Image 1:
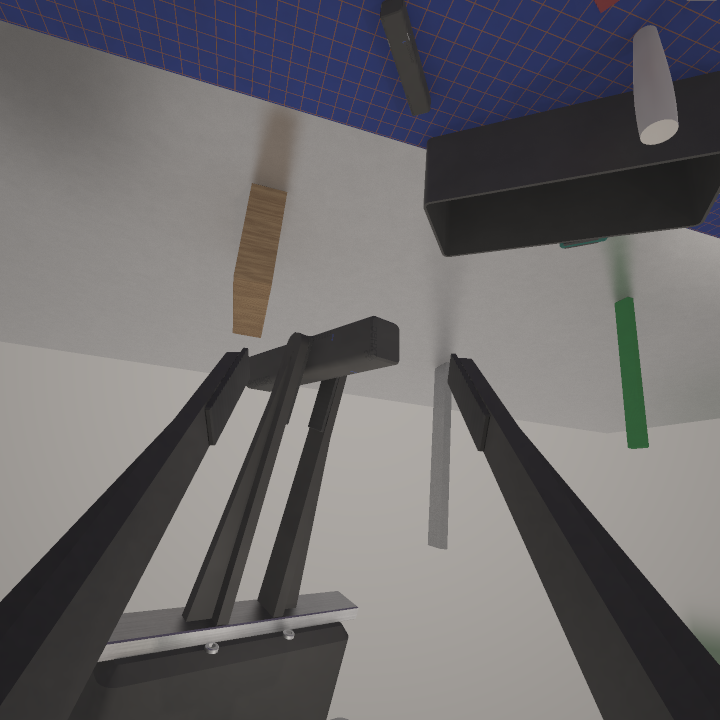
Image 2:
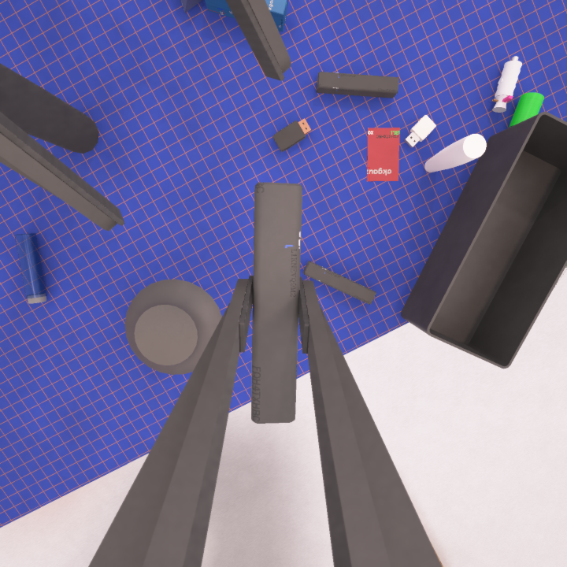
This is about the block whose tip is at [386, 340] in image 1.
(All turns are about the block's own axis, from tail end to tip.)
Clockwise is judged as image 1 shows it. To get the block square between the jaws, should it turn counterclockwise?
no
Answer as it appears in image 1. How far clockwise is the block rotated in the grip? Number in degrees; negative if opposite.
-5
